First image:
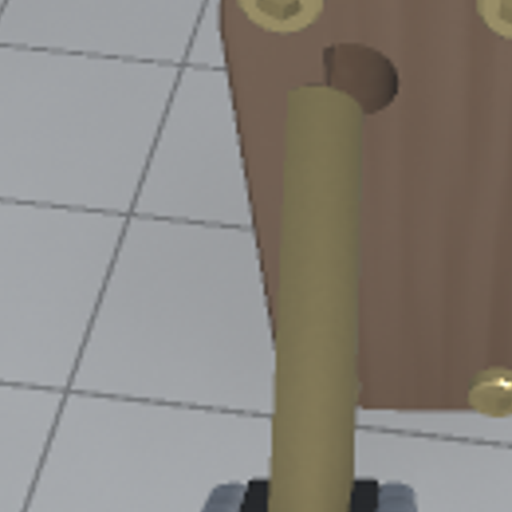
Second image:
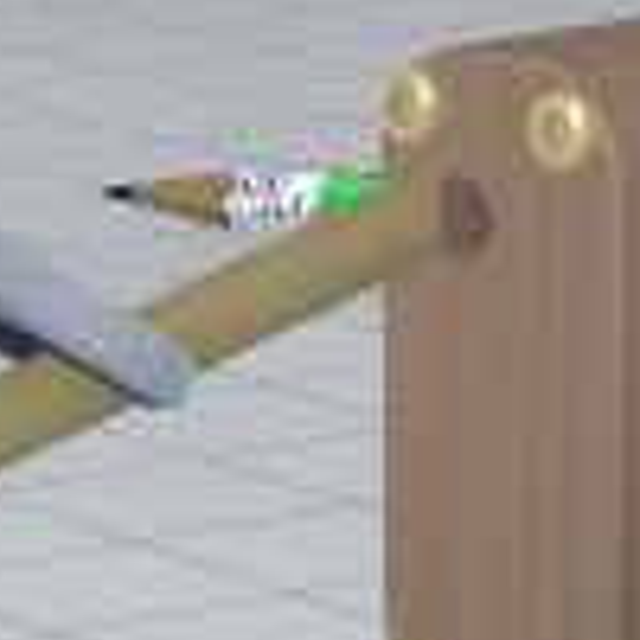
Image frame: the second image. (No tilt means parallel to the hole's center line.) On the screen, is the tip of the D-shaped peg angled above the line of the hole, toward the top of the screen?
Yes

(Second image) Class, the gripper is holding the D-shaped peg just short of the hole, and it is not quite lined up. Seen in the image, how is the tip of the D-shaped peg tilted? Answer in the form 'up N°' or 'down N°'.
up 12°

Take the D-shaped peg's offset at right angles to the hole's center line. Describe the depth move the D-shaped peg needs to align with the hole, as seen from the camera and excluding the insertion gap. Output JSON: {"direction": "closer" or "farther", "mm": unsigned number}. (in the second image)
{"direction": "closer", "mm": 2}

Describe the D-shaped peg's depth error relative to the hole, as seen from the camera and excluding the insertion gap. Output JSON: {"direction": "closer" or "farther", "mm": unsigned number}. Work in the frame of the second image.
{"direction": "farther", "mm": 2}

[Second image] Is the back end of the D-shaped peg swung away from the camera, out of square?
Yes

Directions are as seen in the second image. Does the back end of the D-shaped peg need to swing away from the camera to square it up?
No
